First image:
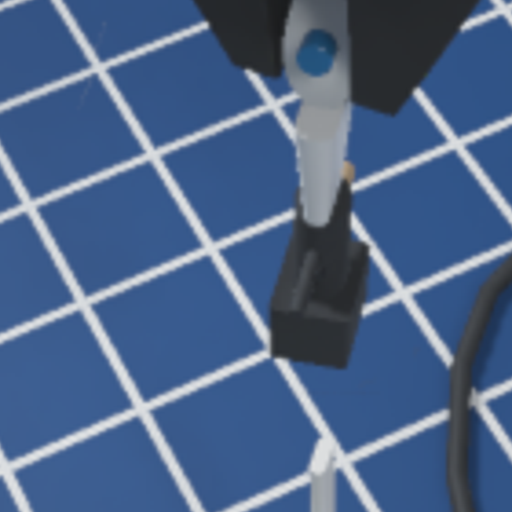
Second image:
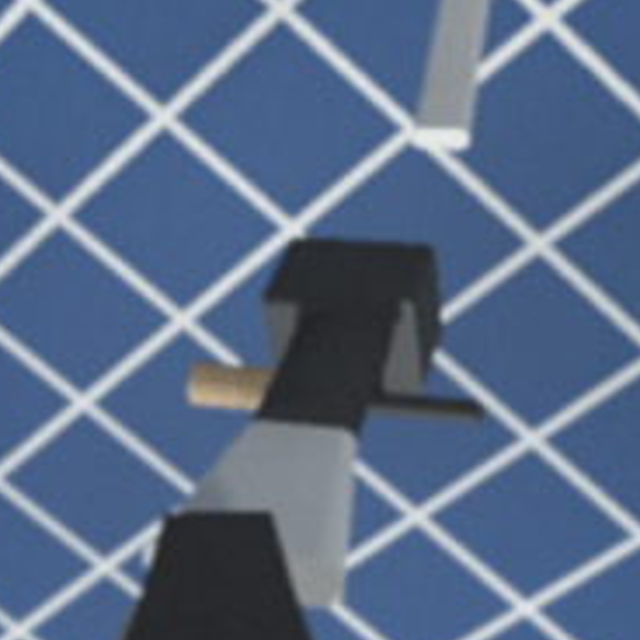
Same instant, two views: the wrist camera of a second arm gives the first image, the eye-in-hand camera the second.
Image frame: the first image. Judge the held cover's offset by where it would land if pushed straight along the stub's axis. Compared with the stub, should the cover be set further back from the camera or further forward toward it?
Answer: Further forward
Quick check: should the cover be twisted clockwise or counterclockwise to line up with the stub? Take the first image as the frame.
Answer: clockwise
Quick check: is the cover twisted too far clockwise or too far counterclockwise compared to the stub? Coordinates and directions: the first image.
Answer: counterclockwise
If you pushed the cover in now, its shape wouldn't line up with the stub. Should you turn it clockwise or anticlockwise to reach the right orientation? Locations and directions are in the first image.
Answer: Turn it clockwise.
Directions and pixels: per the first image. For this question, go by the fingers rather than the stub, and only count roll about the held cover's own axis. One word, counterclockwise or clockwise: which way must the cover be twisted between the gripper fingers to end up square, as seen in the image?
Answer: clockwise
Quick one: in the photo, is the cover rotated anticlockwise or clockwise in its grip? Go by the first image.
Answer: It's rotated anticlockwise in its grip.
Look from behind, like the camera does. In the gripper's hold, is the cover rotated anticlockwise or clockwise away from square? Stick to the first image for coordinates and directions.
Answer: It's rotated anticlockwise by 7 degrees.
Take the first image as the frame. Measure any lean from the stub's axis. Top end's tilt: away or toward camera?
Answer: away
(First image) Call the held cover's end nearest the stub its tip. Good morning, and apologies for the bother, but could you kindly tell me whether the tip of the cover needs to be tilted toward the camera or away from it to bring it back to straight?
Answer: Away
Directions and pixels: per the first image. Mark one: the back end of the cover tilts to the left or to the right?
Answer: right
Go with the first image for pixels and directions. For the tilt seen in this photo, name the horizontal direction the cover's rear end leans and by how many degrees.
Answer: Right, 2°
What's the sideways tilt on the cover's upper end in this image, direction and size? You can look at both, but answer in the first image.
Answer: Right, 2°
